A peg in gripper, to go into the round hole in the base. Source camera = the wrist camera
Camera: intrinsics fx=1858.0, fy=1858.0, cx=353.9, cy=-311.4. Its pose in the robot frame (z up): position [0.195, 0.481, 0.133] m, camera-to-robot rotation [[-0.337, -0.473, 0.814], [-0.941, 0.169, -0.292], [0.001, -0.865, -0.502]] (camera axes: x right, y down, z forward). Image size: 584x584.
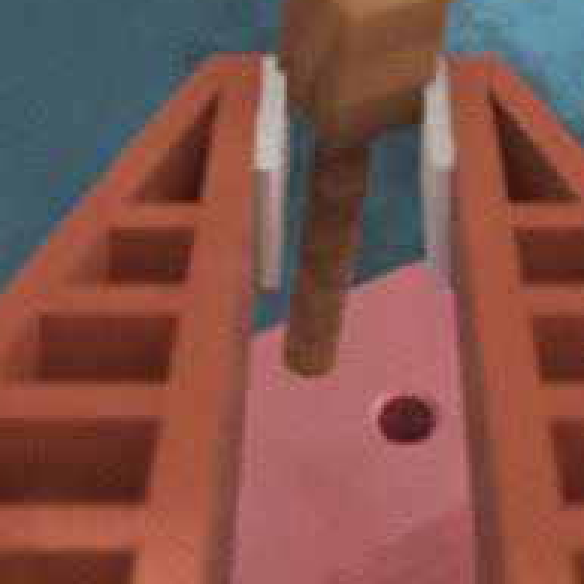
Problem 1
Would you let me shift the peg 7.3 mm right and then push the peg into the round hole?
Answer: No. Tilt the peg's tail end 7.3 degrees left and 5.2 degrees towards the camera, pivoting on its tip. Then make that move, and push it straight in.
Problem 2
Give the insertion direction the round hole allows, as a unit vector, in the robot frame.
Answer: [0.00, 0.00, -1.00]
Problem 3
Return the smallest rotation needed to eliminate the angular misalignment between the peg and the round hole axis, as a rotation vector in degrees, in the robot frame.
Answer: [-9, -2, 0]
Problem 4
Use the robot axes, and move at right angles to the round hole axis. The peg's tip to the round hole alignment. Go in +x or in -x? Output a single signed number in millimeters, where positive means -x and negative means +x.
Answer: 2.4
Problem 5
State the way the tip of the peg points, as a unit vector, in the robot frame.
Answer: [-0.04, 0.15, -0.99]
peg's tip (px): (309, 357)
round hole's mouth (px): (405, 415)
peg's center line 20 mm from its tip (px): (343, 144)
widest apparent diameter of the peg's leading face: 55 px
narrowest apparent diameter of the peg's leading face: 41 px
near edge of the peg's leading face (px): (308, 378)
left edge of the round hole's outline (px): (376, 415)
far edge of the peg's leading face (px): (309, 337)
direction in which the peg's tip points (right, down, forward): [-0.13, 0.90, 0.42]
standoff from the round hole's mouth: 6.6 mm
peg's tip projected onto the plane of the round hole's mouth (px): (310, 416)
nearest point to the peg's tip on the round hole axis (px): (407, 356)
